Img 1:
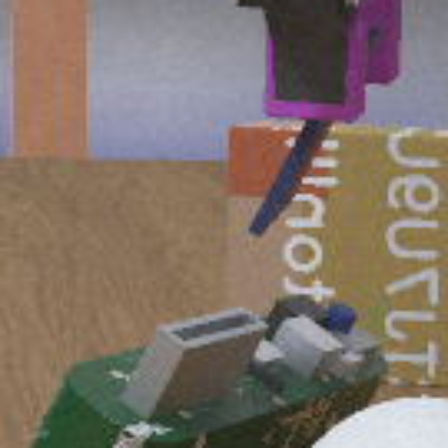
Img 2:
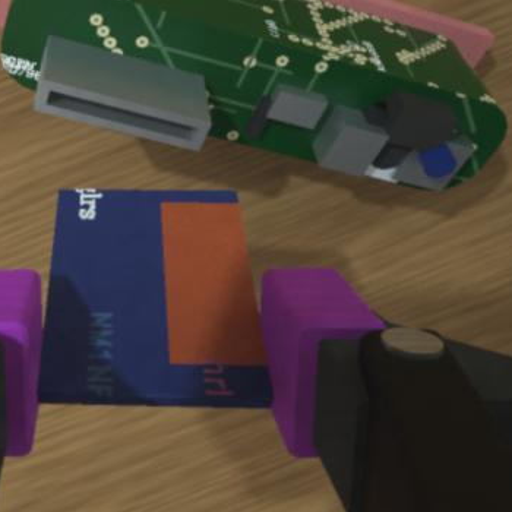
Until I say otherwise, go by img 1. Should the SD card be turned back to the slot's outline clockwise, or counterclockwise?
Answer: clockwise
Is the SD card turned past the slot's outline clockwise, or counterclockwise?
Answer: counterclockwise
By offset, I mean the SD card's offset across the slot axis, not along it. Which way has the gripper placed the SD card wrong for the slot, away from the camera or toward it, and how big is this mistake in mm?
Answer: Away from the camera, 3 mm.
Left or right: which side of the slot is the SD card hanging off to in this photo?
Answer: left
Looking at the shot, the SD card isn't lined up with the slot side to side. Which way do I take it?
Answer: Right
